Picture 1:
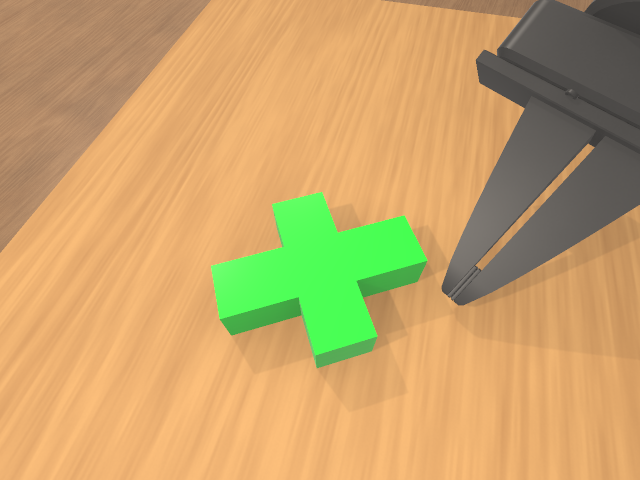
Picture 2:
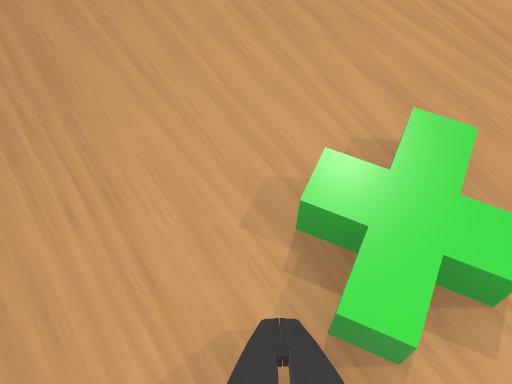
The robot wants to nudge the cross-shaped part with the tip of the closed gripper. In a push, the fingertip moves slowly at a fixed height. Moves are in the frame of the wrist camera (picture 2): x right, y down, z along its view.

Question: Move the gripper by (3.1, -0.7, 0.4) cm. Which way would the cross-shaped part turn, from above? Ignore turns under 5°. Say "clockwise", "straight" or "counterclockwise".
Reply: counterclockwise
